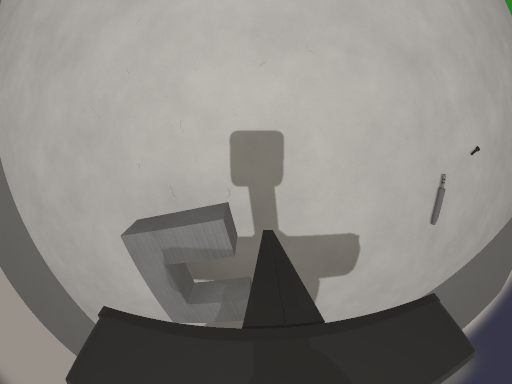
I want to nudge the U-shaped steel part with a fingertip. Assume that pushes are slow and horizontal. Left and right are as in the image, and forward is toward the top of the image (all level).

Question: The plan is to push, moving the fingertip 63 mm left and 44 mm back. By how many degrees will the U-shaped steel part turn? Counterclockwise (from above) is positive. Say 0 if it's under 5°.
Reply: 0

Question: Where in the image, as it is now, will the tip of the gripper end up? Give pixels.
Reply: (186, 278)

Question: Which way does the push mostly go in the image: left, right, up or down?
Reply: left

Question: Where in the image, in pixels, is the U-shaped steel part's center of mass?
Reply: (188, 274)

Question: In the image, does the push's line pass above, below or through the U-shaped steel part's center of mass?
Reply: Through it

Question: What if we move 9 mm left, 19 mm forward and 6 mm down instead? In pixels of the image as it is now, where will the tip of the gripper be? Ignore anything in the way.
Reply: (254, 203)

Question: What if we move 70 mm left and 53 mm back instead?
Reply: (181, 286)

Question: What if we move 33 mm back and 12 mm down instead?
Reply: (265, 260)

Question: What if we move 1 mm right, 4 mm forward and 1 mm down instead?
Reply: (269, 228)

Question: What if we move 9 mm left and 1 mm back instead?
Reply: (254, 235)

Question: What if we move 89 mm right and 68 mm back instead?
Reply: (359, 290)

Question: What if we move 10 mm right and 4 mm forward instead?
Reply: (282, 228)
